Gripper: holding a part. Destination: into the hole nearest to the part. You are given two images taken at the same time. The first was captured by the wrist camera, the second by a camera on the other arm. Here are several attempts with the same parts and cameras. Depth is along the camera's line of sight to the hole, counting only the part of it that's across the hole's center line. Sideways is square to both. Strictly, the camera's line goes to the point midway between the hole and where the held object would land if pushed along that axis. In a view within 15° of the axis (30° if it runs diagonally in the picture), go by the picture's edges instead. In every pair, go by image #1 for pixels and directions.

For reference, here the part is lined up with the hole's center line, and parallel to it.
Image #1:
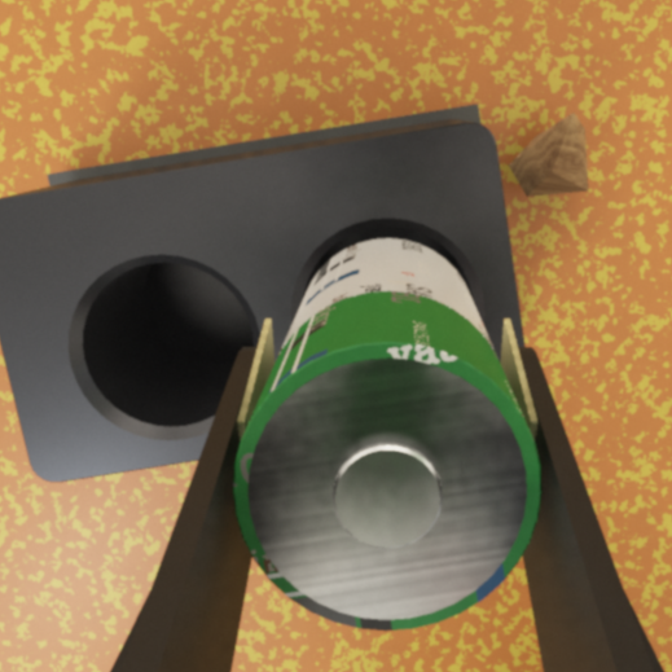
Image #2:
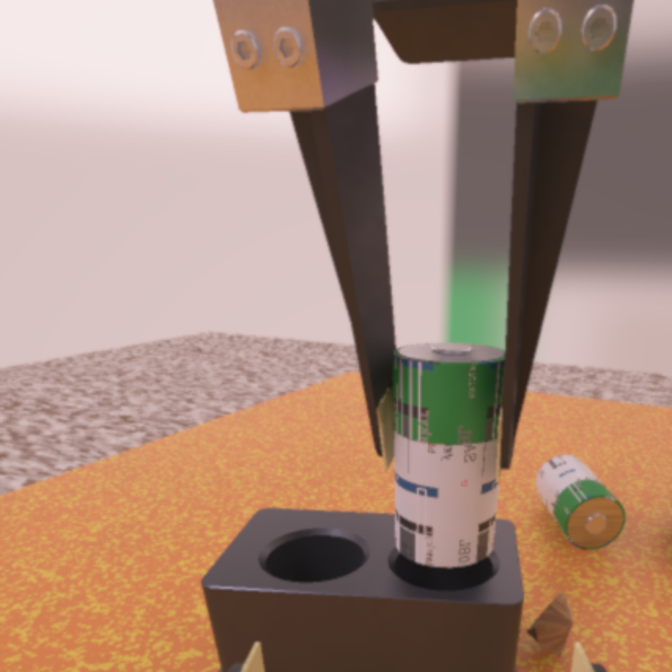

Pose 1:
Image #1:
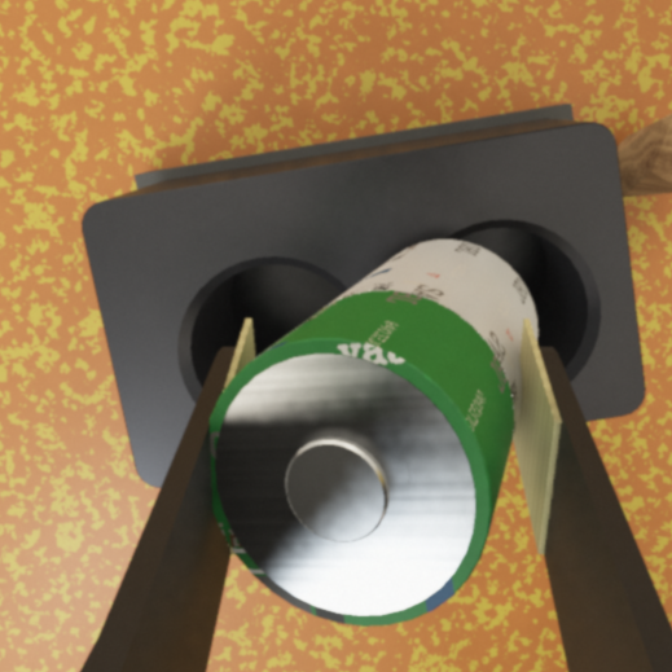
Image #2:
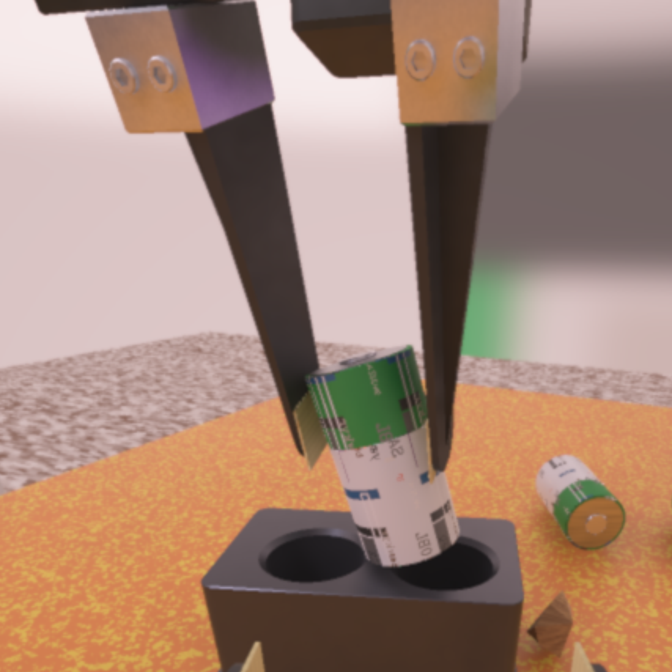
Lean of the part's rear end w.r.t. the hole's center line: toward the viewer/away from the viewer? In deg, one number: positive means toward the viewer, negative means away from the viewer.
6
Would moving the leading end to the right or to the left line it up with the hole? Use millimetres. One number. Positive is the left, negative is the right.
-10.2
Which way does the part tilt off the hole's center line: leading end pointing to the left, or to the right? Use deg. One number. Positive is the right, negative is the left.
15
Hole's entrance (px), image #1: (502, 316)
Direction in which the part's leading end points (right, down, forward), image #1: [0.27, -0.13, 0.95]
